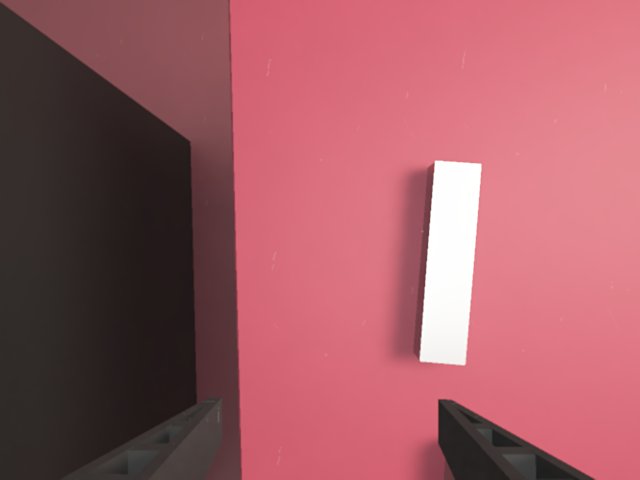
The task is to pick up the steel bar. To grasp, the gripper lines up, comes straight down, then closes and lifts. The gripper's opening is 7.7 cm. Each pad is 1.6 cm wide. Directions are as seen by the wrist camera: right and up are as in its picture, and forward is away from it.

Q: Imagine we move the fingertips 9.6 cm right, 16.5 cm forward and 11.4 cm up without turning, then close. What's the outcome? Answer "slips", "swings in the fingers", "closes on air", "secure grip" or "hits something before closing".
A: swings in the fingers

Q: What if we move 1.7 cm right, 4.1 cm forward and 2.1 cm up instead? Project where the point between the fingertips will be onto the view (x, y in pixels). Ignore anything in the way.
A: (363, 333)

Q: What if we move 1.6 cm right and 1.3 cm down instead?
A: (374, 457)

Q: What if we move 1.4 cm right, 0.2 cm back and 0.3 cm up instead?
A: (369, 416)

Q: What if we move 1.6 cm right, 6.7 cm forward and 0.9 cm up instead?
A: (356, 343)
